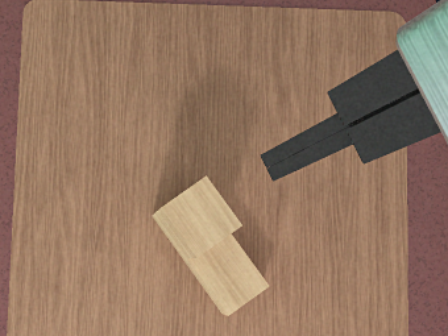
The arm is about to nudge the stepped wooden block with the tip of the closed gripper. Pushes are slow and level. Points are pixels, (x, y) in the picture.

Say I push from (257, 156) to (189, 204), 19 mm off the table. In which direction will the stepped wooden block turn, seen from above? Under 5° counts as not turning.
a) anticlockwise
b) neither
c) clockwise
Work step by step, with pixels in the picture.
In the picture, it goes mostly left.
The center of mass is at (203, 236).
The push's line passes above the center of mass.
Pushing left, above the center of mass, turns it counterclockwise.
Answer: a
